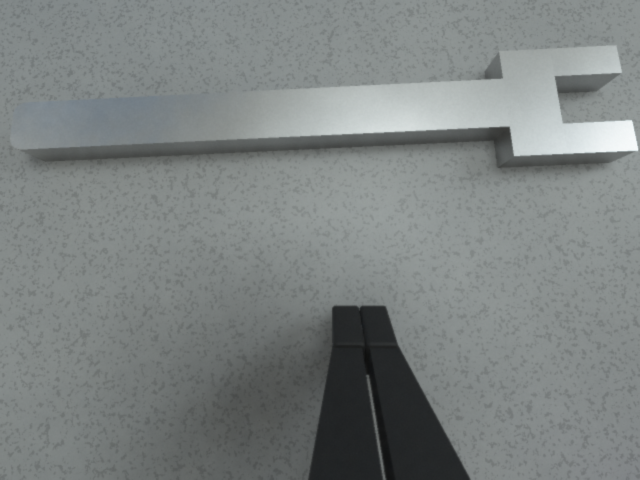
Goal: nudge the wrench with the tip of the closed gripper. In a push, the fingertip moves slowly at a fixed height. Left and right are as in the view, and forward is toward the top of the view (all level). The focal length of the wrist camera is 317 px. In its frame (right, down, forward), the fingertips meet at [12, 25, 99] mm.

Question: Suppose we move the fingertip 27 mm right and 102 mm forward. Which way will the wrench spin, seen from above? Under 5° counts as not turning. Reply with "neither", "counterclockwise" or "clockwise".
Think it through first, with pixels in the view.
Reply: The push goes from [358, 319] to [429, 28].
In the view, it goes mostly up.
The center of mass is at [342, 118].
The push's line passes right of the center of mass.
Pushing up, right of the center of mass, turns it counterclockwise.
Answer: counterclockwise
